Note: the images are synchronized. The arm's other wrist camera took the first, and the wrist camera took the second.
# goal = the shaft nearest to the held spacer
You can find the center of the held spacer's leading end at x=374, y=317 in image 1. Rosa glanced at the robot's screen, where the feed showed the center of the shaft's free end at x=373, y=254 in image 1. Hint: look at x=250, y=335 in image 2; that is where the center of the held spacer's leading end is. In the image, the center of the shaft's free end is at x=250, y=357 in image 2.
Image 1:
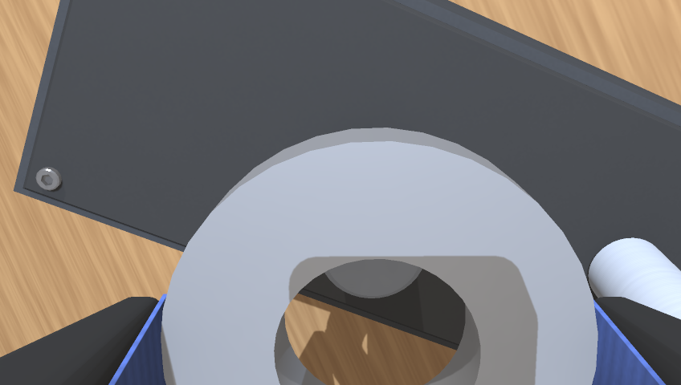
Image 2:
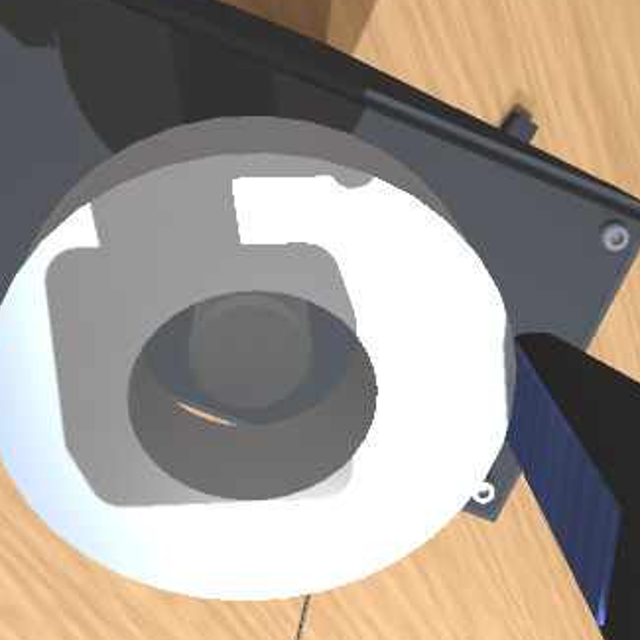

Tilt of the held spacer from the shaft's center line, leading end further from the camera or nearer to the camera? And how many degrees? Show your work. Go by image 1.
Leading end at x=374, y=317
10 mm back along its center line: x=376, y=347
If it were straight, that would be at x=378, y=355
The difference has a component of 8.1 px nearer to the camera
At about 5.91 px/mm, that's 8.1 / 5.91 = 1.4 mm
Its tail end leans asin(1.4 / 10) = 8° that way, so its leading end points further from the camera
So: 8 deg further
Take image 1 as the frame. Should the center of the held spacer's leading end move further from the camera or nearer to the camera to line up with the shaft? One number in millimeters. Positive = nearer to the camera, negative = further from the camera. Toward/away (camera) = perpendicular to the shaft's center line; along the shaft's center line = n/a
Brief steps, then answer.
Image 1: leading end at x=374, y=317, shaft at x=373, y=254
Image 2: leading end at x=250, y=335, shaft at x=250, y=357
Let g be the gap along the axis, d the offset away from image 1's camera, and s the offset to the right in image 1
s ≈ -0.7 mm
In image 1 it looks 9.8 mm out along the axis: 0.46 g + 0.89 d + 0.01 s = 9.8
In image 2 it looks -2.8 mm out along the axis: 0.47 g - 0.88 d + 0.1 s = -2.8
Solving: g = 7.5 mm, d = 7.1 mm
So: 7.1
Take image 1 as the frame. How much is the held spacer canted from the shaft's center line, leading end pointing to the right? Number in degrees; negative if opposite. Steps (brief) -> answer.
Leading end at x=374, y=317
10 mm back along its center line: x=376, y=347
If it were straight, that would be at x=378, y=355
The difference has a component of 1.0 px to the left
At about 7.06 px/mm, that's 1.0 / 7.06 = 0.1 mm
Its tail end leans asin(0.1 / 10) = 1° that way, so its leading end points to the right
So: 1
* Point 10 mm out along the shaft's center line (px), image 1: x=376, y=285
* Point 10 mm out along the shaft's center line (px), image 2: x=250, y=396
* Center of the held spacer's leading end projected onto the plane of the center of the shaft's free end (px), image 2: x=250, y=310
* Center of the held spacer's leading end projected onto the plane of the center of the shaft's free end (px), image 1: x=372, y=292
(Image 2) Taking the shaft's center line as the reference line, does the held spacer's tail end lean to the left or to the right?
Right
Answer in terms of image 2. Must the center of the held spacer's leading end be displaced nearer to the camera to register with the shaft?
No
